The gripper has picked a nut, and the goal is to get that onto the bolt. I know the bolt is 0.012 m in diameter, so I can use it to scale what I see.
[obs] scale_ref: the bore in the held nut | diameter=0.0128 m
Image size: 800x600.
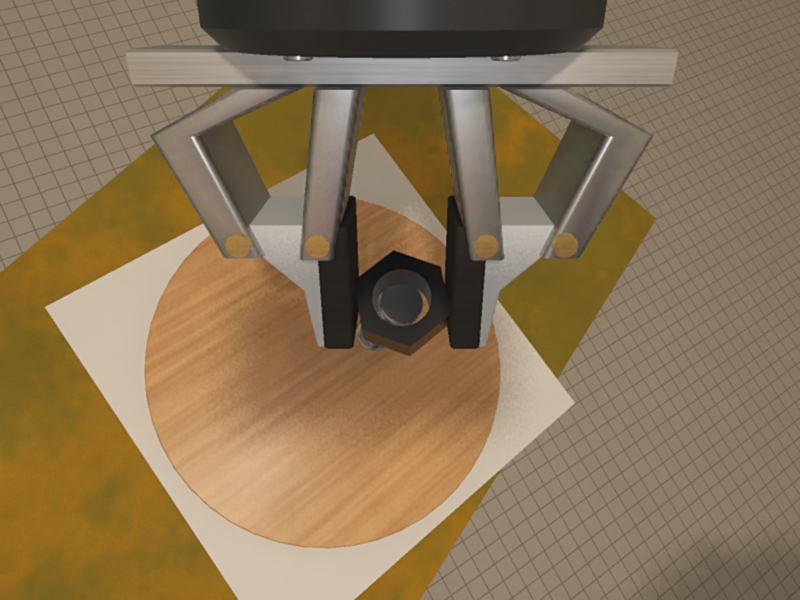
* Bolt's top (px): [401, 301]
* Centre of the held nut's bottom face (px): [401, 310]
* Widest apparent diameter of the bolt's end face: 46 px
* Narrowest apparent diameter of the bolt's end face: 42 px
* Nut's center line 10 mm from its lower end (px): [401, 297]
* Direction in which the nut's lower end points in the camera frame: [0.00, 0.29, 0.96]
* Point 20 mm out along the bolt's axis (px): [424, 276]
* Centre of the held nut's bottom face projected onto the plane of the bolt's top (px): [392, 320]
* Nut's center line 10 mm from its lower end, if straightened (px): [413, 298]
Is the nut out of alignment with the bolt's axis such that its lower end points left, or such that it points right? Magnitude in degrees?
Right, 14 degrees
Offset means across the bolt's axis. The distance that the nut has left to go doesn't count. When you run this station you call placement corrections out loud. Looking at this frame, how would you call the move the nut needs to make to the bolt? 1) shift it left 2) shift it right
2
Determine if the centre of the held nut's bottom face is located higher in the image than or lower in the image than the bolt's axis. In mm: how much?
Lower, 4.9 mm
